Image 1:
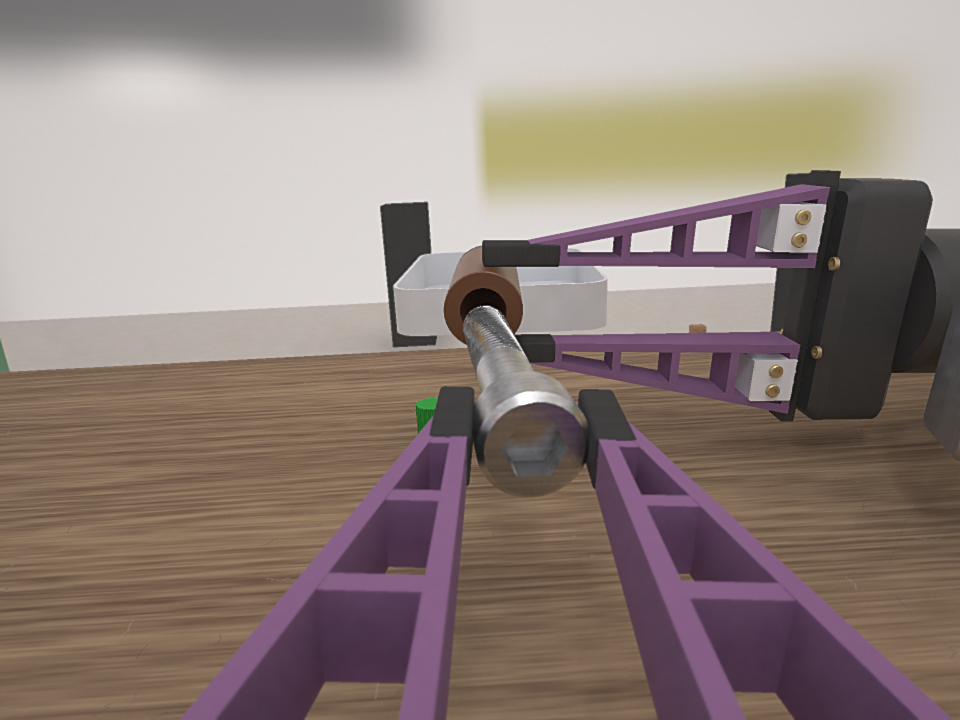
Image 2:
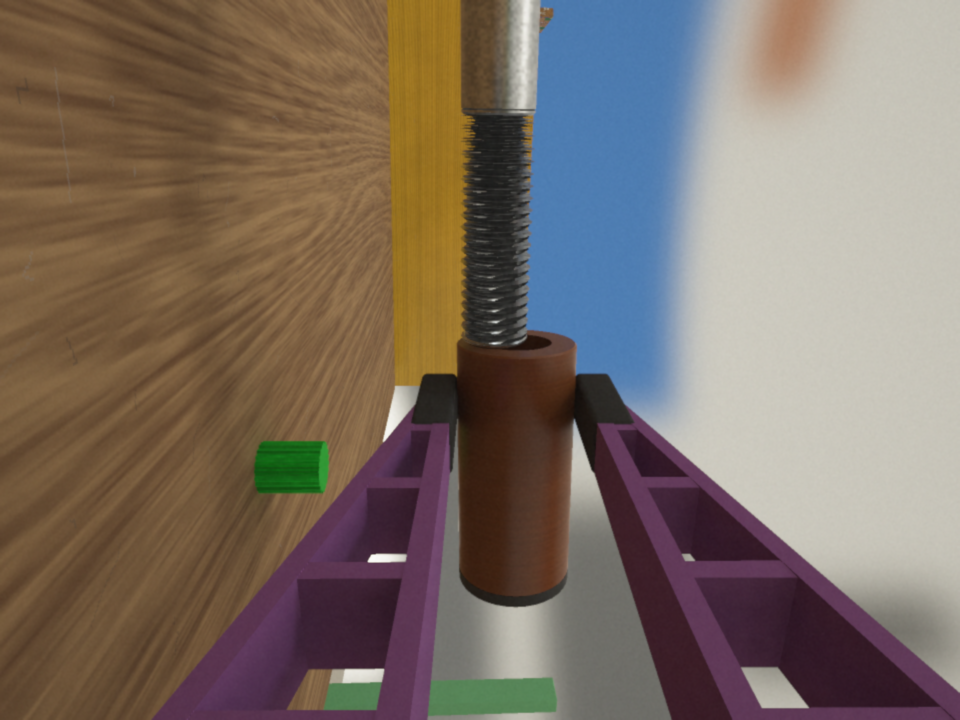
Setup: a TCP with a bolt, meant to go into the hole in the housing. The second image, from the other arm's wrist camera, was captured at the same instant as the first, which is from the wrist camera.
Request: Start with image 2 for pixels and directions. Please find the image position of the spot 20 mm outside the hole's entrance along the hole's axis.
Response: (517, 257)
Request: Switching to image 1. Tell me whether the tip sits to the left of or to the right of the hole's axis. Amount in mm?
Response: right, 0.9 mm
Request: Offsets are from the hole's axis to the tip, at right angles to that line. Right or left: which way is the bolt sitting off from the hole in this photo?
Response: right
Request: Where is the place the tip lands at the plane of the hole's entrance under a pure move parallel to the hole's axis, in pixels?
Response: (484, 325)
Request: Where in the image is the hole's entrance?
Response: (483, 311)
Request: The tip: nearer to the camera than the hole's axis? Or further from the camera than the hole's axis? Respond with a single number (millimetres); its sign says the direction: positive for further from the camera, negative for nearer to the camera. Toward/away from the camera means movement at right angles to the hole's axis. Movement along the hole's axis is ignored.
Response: 5.3
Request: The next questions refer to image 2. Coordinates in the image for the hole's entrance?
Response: (516, 341)
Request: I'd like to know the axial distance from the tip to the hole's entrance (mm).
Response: 1.1 mm
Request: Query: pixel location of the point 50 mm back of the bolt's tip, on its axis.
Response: (498, 111)
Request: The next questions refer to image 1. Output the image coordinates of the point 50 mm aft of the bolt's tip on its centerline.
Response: (503, 372)
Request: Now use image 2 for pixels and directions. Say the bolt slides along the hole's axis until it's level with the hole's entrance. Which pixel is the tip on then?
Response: (494, 342)
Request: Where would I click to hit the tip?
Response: (494, 338)
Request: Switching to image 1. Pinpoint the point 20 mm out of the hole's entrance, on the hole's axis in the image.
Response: (481, 326)
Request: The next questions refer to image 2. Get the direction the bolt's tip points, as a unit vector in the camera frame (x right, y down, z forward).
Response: [-0.01, 0.92, 0.39]
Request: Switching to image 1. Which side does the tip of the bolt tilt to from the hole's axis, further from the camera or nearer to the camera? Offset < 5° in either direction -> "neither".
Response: neither
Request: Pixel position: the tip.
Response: (484, 326)
